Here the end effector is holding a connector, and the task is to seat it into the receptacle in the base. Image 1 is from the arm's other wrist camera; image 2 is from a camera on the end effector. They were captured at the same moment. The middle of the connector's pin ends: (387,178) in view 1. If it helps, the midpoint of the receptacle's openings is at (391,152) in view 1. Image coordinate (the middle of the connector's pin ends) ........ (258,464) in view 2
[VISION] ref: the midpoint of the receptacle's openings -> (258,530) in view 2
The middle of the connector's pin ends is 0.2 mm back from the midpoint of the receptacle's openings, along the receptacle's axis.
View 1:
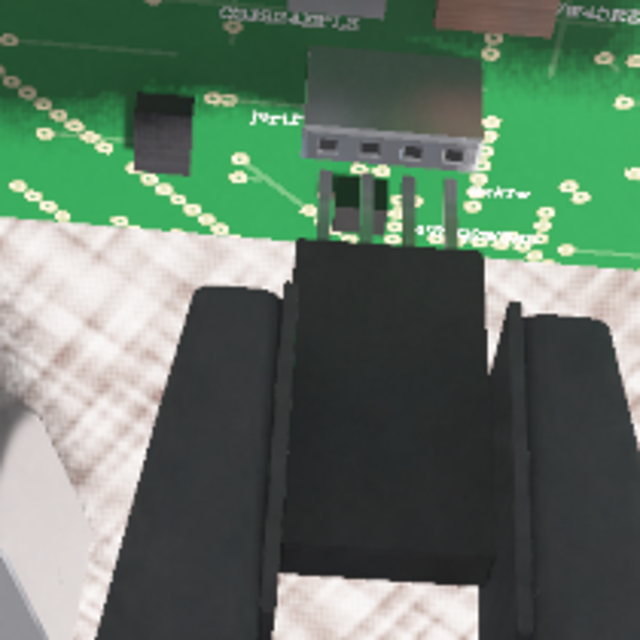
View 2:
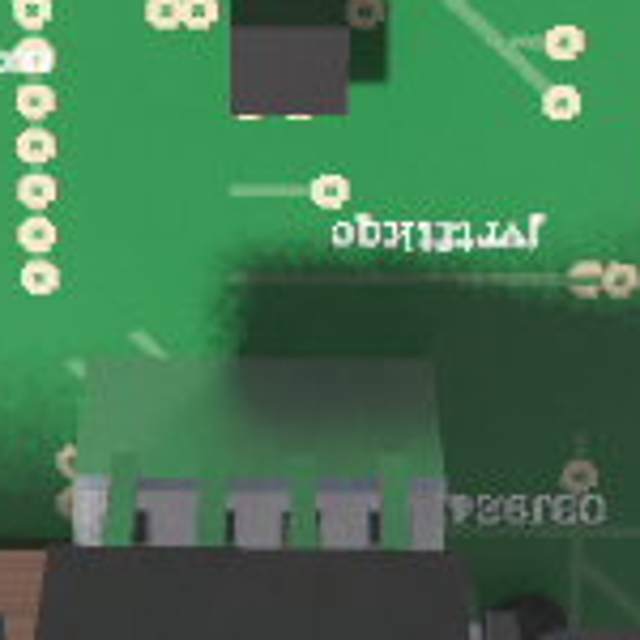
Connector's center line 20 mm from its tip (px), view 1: (387,387)
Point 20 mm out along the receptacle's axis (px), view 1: (387,362)
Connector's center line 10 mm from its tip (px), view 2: (253,628)
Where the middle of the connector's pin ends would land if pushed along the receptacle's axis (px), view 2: (258,461)
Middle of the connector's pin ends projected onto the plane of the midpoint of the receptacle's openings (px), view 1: (387,175)
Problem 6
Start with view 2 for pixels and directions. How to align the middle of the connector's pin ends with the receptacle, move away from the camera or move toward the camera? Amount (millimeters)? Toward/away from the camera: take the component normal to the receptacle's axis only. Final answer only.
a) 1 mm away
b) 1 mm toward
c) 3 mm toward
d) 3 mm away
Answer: d
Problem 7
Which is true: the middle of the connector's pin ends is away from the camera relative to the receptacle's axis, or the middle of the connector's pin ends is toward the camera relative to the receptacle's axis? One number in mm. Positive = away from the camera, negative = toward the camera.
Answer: -3
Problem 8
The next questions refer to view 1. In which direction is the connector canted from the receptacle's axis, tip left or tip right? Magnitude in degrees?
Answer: 1 degree left
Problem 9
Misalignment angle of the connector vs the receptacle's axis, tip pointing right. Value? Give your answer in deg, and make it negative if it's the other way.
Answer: -1
